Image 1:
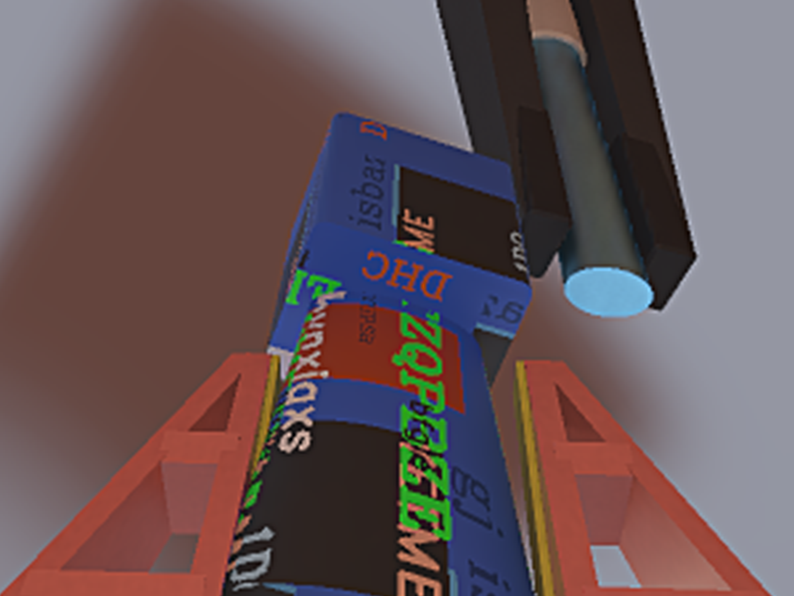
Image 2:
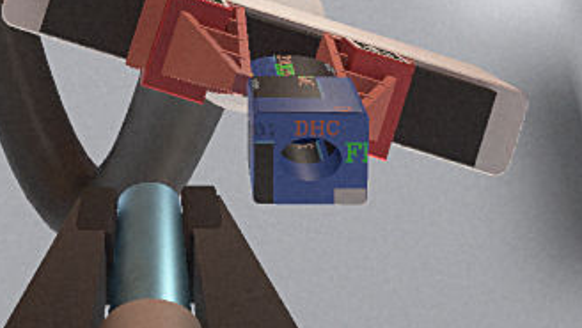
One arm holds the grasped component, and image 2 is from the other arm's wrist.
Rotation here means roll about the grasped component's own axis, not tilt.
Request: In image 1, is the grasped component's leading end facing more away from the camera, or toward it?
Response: away
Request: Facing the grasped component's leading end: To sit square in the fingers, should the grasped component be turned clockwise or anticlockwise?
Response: clockwise
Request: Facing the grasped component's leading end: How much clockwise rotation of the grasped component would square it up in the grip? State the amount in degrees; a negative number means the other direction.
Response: +18
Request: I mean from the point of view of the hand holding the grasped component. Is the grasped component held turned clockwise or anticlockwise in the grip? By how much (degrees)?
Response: clockwise, 18°
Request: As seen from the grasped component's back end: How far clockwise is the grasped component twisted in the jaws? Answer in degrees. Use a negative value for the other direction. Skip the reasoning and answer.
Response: +18
